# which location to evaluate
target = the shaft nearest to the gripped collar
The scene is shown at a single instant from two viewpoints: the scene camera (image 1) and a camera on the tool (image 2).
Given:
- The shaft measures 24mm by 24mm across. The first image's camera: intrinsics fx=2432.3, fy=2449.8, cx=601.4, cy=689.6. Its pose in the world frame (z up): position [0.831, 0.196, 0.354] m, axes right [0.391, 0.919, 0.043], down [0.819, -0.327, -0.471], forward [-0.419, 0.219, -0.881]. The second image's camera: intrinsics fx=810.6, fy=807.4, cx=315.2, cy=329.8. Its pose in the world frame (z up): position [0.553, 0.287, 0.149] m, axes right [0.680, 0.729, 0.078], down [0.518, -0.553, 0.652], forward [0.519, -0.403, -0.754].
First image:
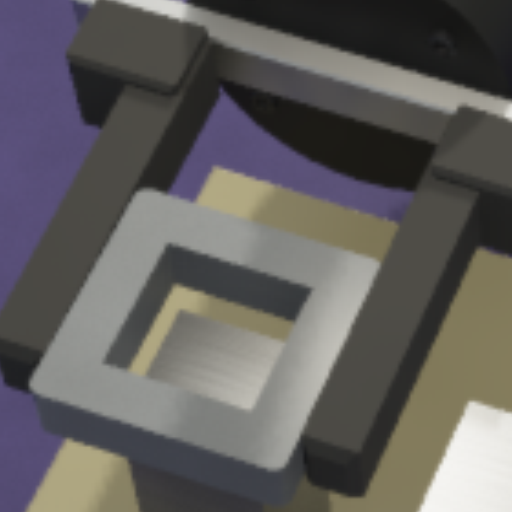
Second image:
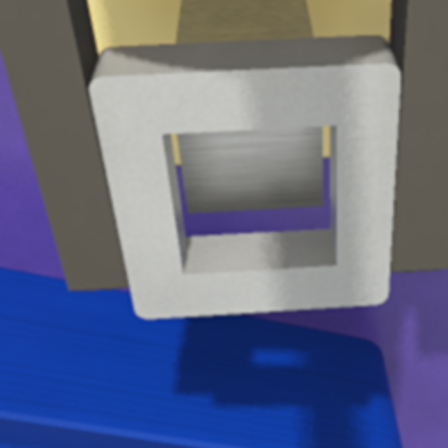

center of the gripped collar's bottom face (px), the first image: [215, 365]
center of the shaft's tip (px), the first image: [217, 386]
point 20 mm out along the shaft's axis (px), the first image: [205, 311]
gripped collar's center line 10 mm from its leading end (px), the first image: [209, 328]
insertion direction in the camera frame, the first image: [-0.04, 0.47, 0.88]
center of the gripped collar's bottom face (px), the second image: [253, 169]
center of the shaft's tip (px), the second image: [251, 148]
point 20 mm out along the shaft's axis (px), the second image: [253, 213]
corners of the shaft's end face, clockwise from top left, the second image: [169, 84], [322, 77], [323, 206], [187, 213]
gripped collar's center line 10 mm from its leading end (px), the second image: [255, 201]
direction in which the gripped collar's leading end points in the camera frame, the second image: [-0.08, -0.65, 0.75]
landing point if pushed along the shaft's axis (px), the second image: [252, 150]
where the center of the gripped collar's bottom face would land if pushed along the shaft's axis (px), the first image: [218, 388]

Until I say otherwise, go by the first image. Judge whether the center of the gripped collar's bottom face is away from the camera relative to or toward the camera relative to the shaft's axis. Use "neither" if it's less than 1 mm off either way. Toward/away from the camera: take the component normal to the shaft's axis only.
neither

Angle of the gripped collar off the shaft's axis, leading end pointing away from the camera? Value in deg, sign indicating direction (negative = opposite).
0
